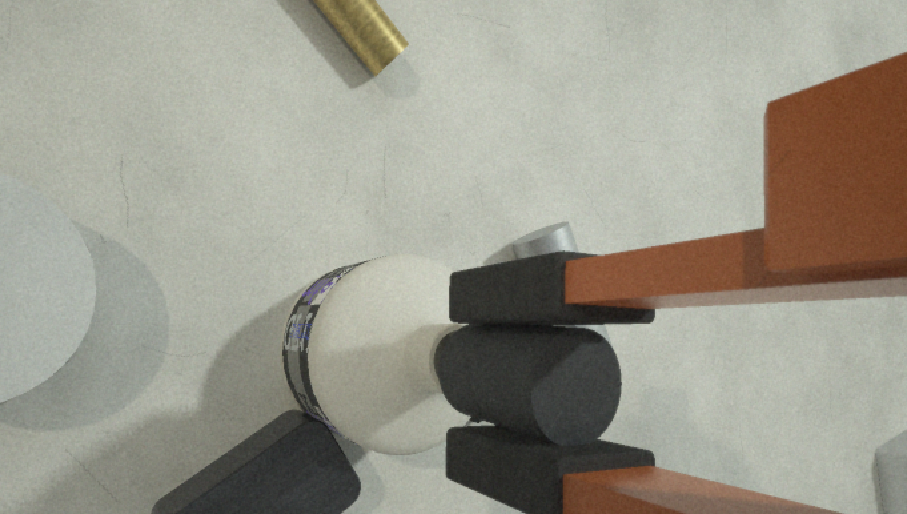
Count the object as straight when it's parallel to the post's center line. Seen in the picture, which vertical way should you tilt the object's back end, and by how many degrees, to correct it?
Up, 1.9°
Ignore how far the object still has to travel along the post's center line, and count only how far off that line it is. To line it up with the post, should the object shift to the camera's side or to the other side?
the other side
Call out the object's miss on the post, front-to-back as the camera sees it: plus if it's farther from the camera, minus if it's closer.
-0.6 mm
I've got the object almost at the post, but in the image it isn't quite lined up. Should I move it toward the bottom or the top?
top
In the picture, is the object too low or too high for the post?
It's too low in the picture.
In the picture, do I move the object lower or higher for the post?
Move it higher in the picture.
